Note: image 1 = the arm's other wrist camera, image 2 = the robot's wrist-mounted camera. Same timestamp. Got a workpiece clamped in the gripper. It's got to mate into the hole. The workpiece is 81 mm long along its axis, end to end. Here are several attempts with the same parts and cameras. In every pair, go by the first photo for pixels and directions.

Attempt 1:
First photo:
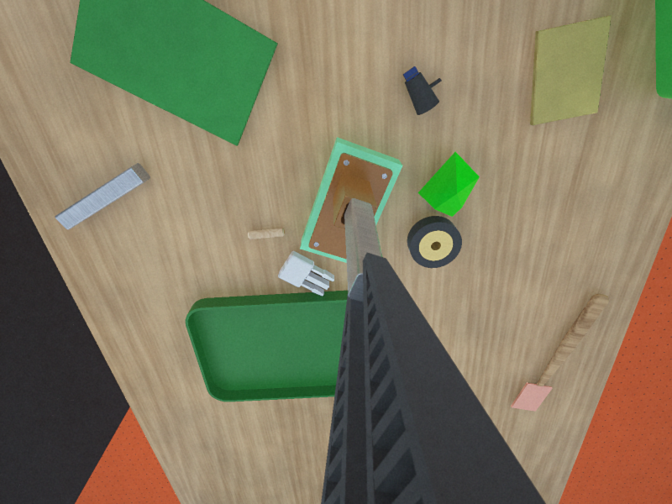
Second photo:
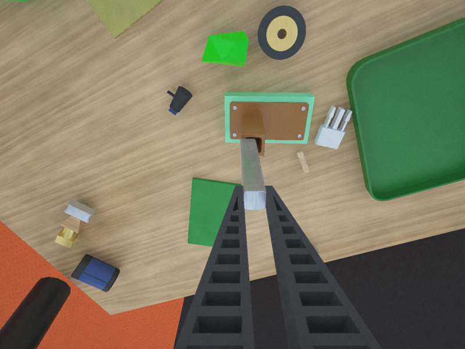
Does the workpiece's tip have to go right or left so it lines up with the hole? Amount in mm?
Left, 2 mm

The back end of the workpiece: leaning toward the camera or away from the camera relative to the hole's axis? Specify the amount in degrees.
Away, 2 deg

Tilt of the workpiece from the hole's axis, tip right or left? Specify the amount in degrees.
Right, 1 deg

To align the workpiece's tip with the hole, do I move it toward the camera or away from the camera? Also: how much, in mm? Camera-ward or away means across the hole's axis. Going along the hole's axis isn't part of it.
Away, 4 mm
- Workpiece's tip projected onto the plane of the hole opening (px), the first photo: [357, 209]
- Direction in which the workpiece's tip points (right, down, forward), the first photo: [0.00, -0.51, 0.86]

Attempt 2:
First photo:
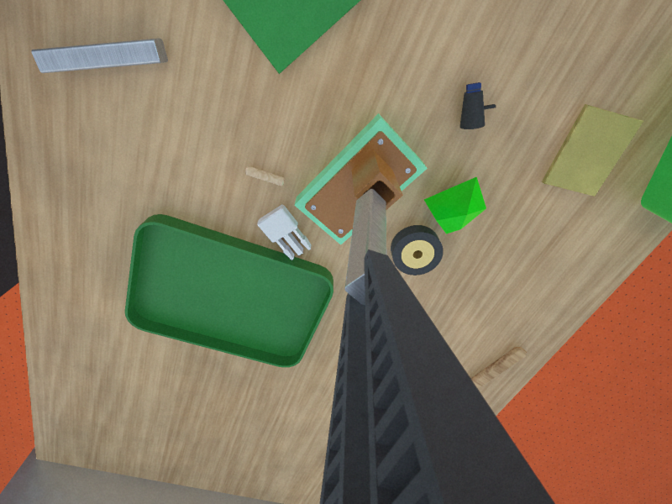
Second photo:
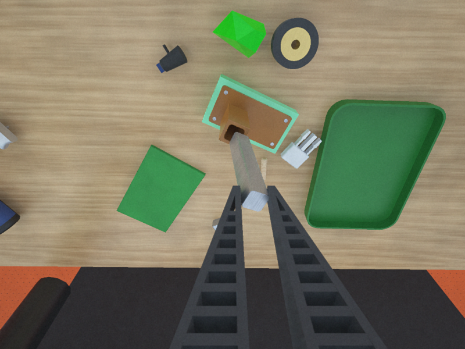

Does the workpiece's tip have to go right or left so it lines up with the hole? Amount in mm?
Right, 6 mm

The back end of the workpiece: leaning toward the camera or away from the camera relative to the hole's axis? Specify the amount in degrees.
Away, 3 deg

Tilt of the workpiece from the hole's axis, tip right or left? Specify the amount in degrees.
Right, 7 deg

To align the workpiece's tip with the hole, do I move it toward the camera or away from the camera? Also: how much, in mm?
Toward, 1 mm
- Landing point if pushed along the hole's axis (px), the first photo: [370, 199]
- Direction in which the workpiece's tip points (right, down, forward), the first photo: [0.11, -0.57, 0.81]

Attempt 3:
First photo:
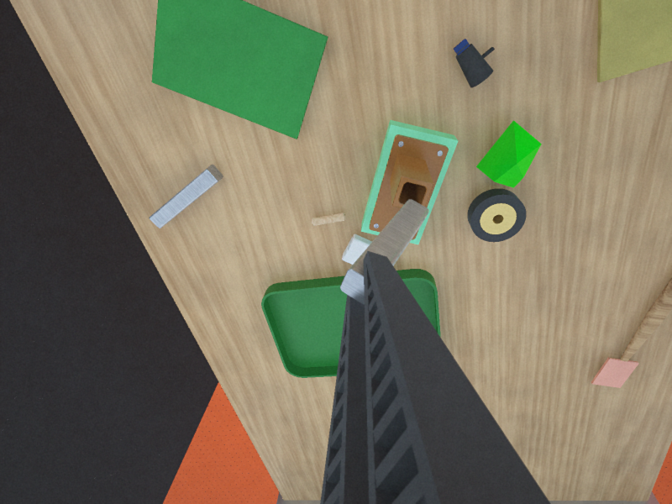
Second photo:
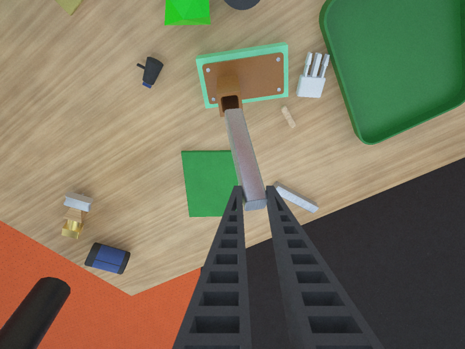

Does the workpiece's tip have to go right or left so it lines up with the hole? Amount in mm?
Right, 1 mm

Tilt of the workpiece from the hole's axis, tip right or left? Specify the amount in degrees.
Right, 21 deg

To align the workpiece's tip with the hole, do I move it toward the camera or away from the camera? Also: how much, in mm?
Toward, 1 mm
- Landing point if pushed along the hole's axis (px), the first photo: [411, 197]
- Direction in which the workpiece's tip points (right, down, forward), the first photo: [0.46, -0.47, 0.75]

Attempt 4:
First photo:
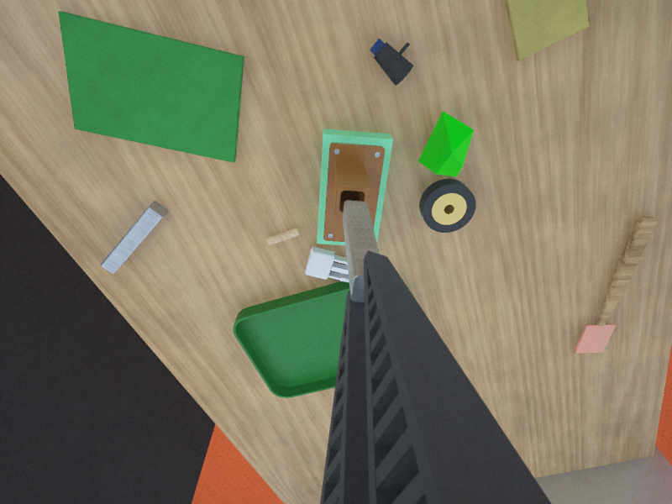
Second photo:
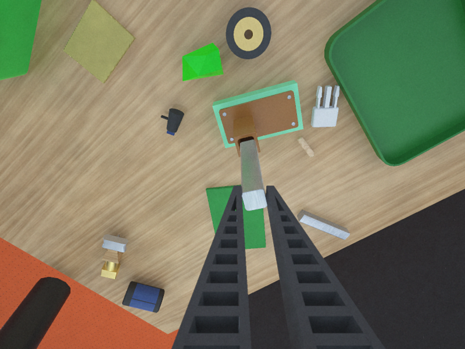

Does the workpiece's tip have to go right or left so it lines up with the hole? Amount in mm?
Left, 1 mm

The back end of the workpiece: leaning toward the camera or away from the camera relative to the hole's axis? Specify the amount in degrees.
0 deg

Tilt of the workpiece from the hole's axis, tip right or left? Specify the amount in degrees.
Left, 1 deg

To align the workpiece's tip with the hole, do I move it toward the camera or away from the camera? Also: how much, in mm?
Toward, 2 mm
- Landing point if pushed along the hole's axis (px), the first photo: [353, 204]
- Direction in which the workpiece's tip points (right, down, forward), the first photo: [-0.03, -0.51, 0.86]

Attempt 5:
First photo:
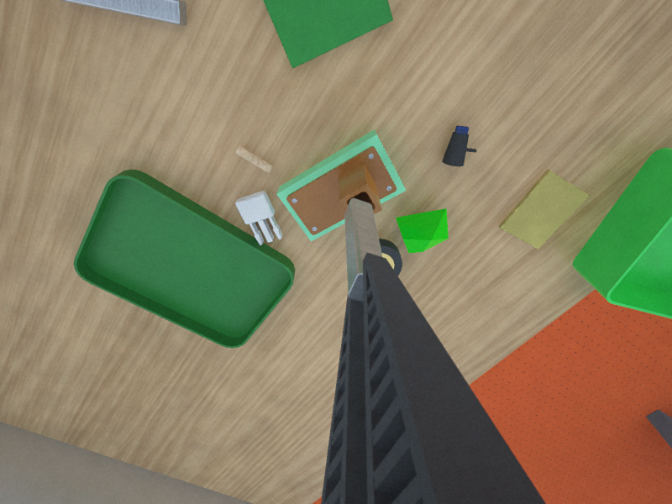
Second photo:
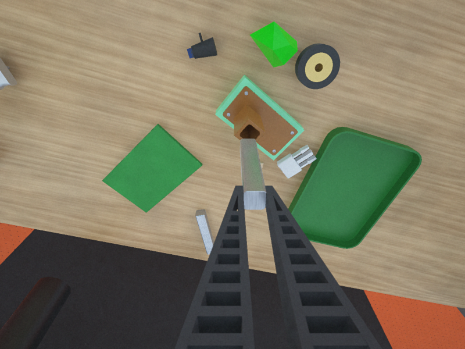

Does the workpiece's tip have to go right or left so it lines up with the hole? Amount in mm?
Right, 2 mm

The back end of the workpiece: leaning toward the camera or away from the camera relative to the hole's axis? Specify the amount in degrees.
0 deg

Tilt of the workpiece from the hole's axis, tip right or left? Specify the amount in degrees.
0 deg

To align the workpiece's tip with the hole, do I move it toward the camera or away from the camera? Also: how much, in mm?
Away, 4 mm
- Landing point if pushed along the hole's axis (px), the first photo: [356, 199]
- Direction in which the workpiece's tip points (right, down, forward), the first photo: [0.00, -0.51, 0.86]
